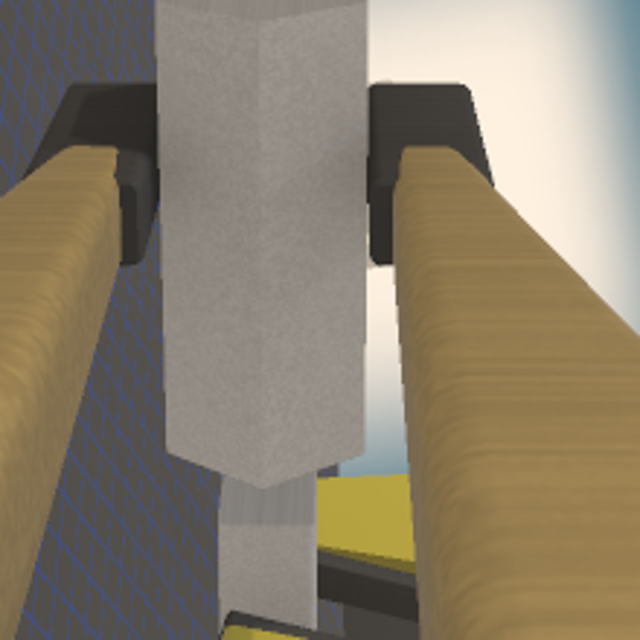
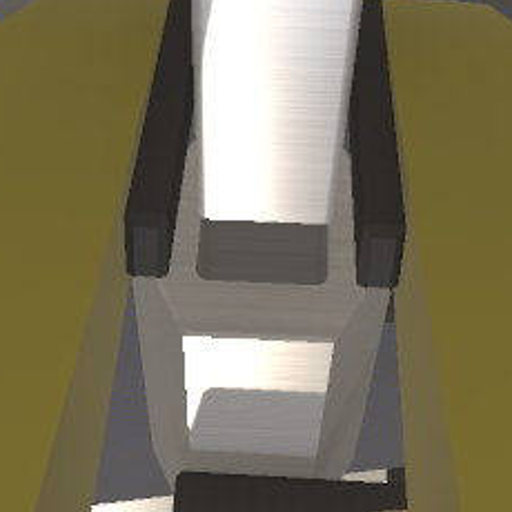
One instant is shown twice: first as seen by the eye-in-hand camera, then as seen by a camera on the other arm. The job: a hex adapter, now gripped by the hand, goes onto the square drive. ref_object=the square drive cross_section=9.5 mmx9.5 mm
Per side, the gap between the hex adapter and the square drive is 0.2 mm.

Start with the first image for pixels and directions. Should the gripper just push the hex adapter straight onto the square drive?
Yes. It's lined up and straight, so slide it straight on.
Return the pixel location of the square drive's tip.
(268, 493)
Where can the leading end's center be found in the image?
(268, 421)
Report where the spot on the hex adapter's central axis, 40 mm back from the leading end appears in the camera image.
(264, 35)
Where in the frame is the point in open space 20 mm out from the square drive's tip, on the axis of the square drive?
(267, 310)
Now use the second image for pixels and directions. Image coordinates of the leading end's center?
(264, 225)
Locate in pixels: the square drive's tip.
(268, 165)
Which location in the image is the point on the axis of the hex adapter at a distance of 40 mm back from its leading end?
(254, 434)
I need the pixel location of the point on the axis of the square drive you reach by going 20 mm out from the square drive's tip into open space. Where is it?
(261, 301)
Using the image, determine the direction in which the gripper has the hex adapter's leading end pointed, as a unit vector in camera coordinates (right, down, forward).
[0.04, -0.68, -0.73]
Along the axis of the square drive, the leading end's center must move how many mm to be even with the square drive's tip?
8.0 mm
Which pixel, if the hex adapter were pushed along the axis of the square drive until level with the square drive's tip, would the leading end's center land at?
(267, 165)
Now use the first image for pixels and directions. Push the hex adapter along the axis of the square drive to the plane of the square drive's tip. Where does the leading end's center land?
(268, 493)
